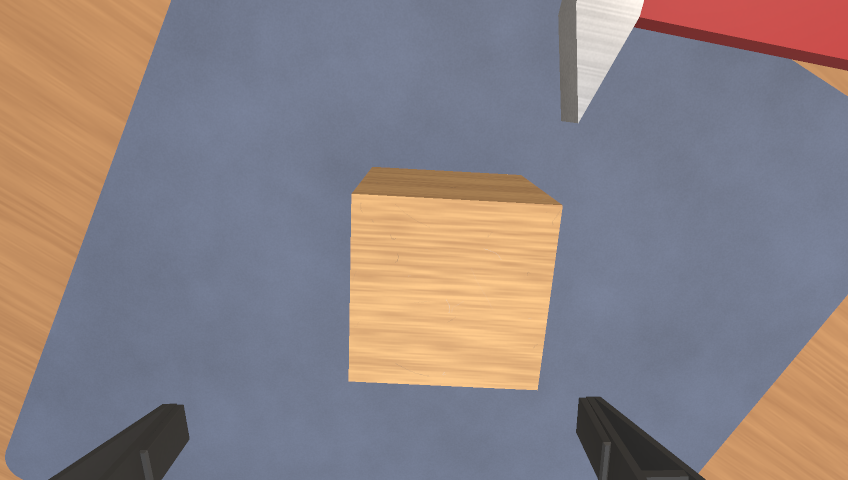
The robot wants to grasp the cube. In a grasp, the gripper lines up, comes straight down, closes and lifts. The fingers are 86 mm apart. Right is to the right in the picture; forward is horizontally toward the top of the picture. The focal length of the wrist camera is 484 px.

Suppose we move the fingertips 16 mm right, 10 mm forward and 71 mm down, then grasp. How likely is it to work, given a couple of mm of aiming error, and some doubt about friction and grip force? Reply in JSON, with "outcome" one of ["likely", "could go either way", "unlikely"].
{"outcome": "likely"}

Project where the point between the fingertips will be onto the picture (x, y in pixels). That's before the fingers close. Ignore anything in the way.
[442, 268]

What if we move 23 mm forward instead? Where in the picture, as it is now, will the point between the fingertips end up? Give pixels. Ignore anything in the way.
[379, 320]

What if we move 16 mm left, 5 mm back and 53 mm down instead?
[345, 331]
